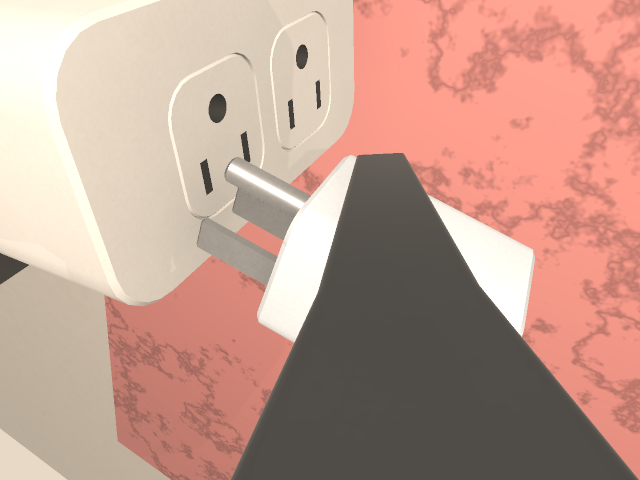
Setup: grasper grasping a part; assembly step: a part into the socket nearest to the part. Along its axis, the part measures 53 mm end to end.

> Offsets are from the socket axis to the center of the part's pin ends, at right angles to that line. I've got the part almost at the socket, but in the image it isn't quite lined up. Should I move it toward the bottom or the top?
top

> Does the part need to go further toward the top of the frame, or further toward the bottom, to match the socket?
Further toward the top

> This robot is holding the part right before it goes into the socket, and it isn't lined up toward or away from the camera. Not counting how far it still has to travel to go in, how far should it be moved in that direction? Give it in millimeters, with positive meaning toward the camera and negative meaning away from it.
-3 mm

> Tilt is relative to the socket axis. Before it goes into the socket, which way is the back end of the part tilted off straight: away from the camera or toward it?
The back end is tilted 16° away from the camera.

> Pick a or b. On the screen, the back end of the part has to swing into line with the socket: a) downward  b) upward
b

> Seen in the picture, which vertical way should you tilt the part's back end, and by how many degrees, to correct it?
Up, 15°
